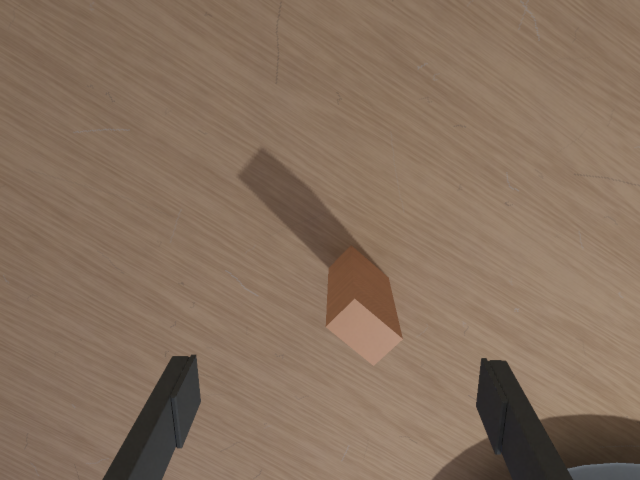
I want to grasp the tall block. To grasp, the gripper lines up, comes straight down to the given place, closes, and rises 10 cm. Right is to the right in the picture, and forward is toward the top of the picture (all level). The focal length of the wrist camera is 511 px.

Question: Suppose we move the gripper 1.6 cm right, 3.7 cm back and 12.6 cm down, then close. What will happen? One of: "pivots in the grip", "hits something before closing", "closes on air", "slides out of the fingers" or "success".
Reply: success

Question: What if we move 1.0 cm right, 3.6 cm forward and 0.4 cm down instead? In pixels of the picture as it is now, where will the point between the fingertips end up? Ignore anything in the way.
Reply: [383, 234]

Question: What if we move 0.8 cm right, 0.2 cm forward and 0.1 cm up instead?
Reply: [369, 376]

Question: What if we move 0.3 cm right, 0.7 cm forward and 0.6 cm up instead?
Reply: [352, 370]

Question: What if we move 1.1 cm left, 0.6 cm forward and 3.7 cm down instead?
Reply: [301, 293]

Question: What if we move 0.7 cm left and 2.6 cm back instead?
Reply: [307, 463]

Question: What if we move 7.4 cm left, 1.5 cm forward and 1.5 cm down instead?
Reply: [62, 291]

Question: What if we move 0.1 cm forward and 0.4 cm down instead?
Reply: [337, 369]
